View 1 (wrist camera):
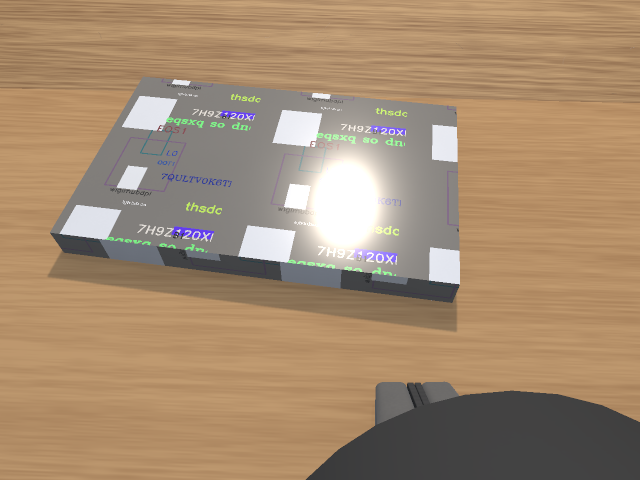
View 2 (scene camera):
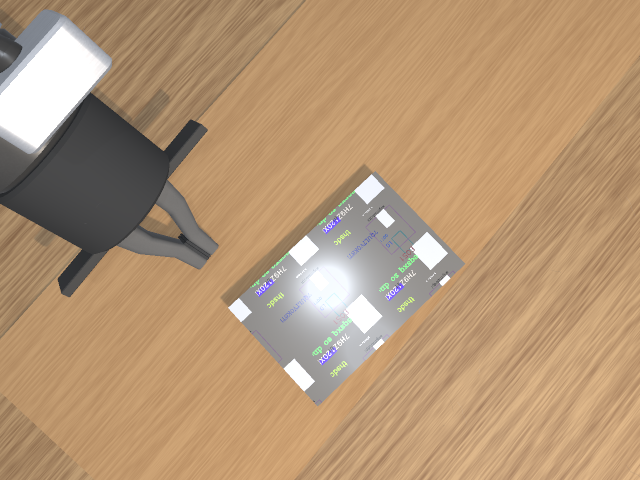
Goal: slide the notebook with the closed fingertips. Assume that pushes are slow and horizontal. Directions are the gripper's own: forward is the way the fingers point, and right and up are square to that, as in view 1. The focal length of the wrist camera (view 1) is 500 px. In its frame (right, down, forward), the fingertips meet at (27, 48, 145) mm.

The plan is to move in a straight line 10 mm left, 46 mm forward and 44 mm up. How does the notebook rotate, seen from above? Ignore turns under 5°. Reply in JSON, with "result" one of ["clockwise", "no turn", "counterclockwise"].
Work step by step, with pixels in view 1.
The push goes from (413, 405) to (364, 229).
In view 1, it goes mostly up.
The center of mass is at (275, 173).
The push's line passes right of the center of mass.
Pushing up, right of the center of mass, turns it counterclockwise.
Answer: {"result": "counterclockwise"}
